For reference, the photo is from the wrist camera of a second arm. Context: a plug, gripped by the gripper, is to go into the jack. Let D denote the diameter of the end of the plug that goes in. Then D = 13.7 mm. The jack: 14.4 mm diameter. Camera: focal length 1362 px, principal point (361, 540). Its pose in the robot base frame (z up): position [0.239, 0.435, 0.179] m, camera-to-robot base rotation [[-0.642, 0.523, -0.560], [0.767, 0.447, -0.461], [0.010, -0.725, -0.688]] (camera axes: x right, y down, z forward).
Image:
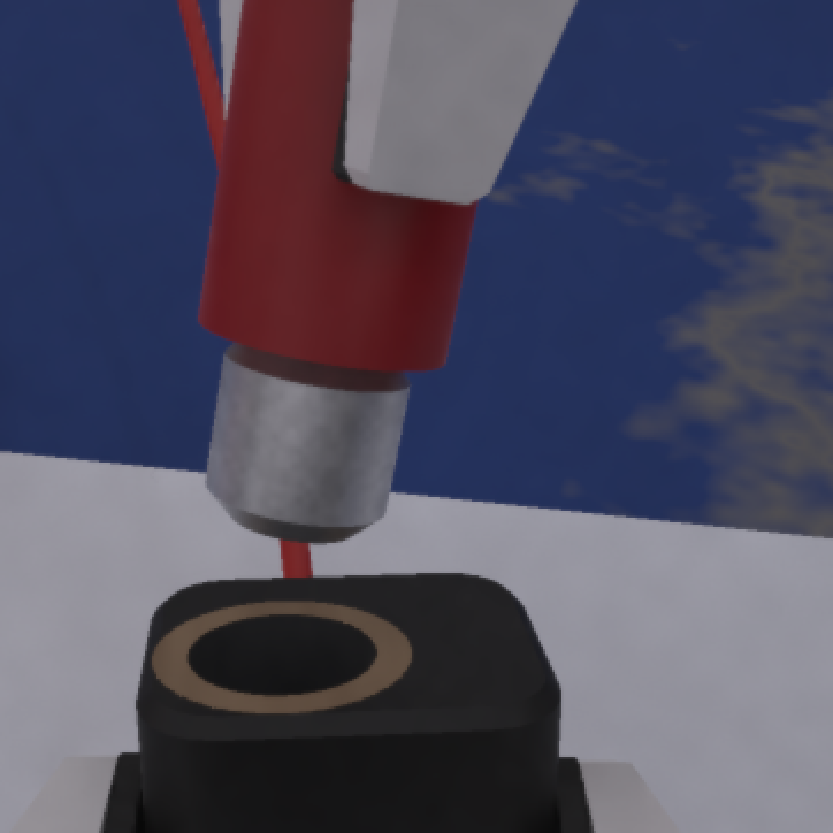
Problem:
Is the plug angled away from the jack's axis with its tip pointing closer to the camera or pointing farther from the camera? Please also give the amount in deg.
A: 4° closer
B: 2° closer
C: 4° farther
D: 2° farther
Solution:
B

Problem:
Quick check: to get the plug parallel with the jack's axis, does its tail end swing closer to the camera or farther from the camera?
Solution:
closer

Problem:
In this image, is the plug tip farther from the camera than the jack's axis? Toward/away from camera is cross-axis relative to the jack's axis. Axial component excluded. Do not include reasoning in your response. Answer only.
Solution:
yes

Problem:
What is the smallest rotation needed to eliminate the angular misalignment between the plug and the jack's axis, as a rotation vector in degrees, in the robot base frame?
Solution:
[6, 8, 4]

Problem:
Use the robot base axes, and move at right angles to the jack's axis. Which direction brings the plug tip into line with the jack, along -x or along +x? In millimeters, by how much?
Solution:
+x, 2 mm

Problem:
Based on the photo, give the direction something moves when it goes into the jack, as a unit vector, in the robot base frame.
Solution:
[0.29, 0.26, -0.92]

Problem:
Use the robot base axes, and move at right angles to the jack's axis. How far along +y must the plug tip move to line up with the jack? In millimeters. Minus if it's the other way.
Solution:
+1

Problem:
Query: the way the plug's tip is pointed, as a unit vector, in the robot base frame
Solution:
[0.43, 0.14, -0.89]

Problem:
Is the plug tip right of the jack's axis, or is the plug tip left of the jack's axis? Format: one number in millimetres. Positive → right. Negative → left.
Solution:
+1

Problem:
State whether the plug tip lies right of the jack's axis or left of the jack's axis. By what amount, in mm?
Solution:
right, 1 mm
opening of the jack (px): (282, 652)
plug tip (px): (291, 521)
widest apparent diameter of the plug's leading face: 127 px
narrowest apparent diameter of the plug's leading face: 39 px
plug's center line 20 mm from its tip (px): (336, 256)
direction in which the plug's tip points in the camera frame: [-0.18, 0.93, 0.31]
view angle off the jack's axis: 65°
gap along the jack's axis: 10 mm
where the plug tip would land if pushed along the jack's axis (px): (294, 638)
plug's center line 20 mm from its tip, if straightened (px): (285, 253)
